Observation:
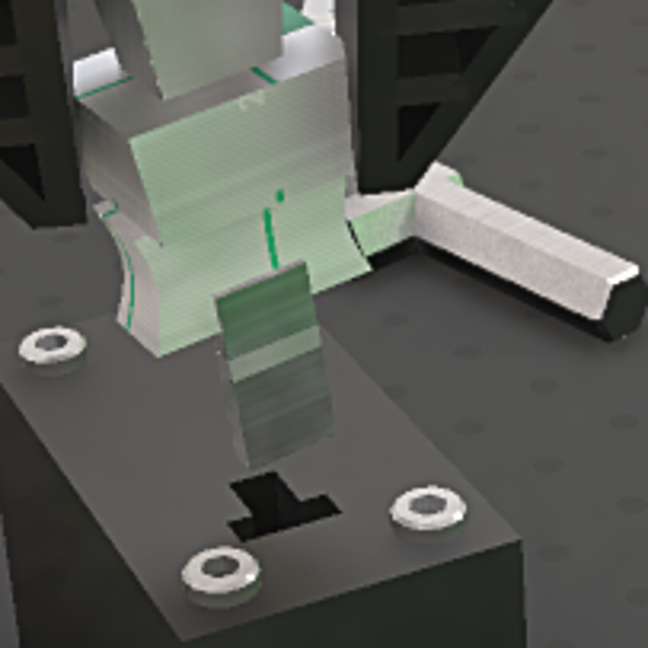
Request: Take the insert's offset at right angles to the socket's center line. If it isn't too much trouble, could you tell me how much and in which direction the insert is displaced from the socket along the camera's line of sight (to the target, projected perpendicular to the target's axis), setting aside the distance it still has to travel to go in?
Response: 5 mm toward the camera

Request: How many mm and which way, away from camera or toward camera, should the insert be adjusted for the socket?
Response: 5 mm away from the camera.

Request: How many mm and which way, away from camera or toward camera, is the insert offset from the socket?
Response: 5 mm toward the camera.

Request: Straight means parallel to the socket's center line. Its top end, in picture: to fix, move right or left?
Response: right

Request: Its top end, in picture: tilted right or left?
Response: left
